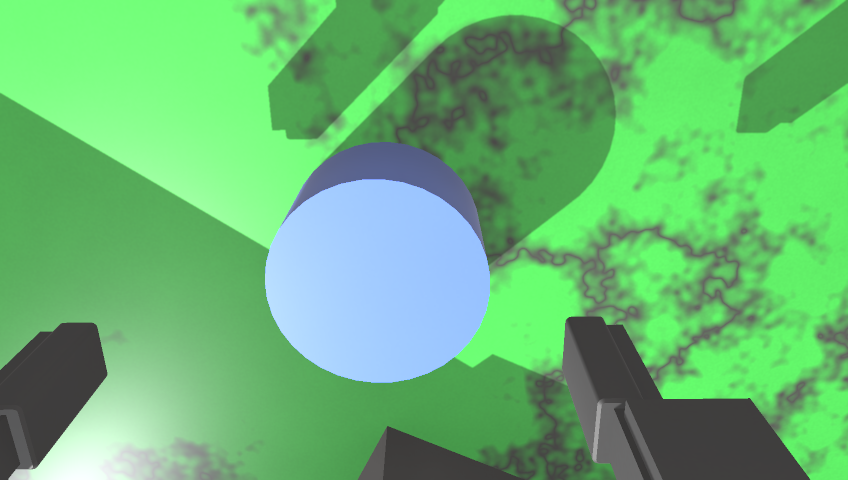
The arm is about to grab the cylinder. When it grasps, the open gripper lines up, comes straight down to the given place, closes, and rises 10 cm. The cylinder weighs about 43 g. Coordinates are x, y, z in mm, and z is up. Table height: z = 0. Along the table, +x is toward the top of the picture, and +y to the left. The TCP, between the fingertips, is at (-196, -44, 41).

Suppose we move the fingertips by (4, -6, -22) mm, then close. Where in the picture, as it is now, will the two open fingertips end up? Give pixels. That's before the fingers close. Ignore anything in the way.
(170, 279) and (571, 274)

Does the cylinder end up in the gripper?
Yes
